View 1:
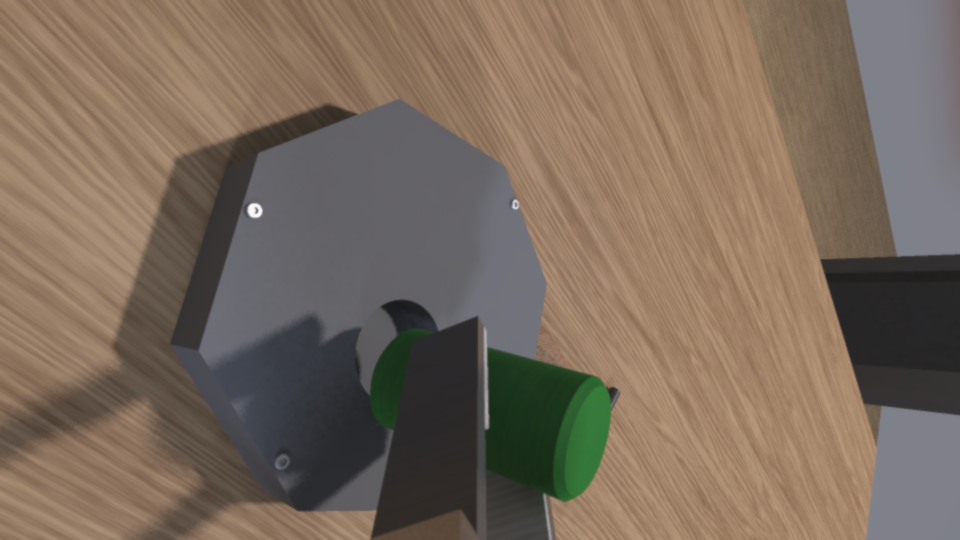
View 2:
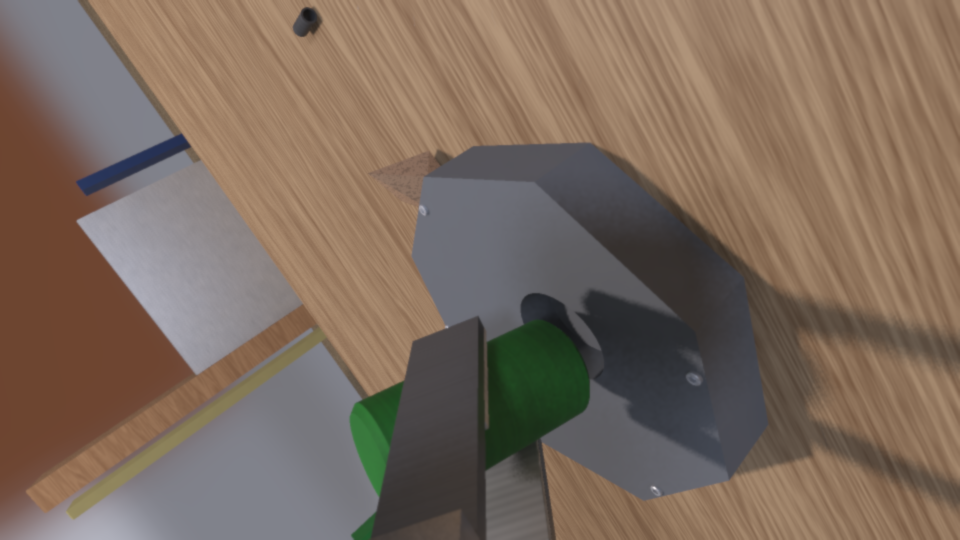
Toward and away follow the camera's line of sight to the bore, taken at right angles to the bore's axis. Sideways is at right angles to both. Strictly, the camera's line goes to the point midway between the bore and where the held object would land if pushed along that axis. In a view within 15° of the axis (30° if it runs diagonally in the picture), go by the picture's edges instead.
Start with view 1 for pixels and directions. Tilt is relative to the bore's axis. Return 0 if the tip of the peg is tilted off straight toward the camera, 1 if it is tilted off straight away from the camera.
0

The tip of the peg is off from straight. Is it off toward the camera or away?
toward

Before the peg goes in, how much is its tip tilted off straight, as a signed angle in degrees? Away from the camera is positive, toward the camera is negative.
-13°

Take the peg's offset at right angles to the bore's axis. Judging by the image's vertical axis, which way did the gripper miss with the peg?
Down

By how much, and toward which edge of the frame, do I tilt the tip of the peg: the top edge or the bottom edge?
7° toward the bottom edge

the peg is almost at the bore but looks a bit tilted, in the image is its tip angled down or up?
its tip is angled up.

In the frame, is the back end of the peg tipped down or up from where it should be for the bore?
down

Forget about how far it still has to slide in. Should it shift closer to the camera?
No
